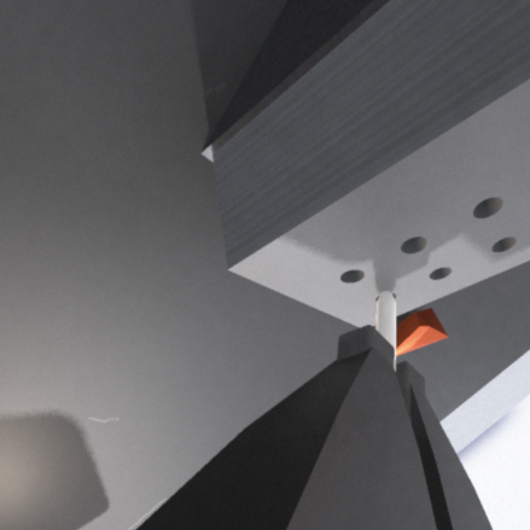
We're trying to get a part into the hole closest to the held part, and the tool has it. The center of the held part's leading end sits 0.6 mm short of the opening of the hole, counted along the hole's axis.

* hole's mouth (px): (386, 298)
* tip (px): (386, 295)
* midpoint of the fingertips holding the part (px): (385, 358)
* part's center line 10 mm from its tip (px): (385, 331)
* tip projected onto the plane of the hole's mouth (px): (385, 292)

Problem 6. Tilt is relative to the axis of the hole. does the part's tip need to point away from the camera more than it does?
no

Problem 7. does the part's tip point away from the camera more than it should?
yes

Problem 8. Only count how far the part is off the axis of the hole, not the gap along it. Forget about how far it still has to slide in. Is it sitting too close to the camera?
Yes

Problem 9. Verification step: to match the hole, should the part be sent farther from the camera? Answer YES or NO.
YES

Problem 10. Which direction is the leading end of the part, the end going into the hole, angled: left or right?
right
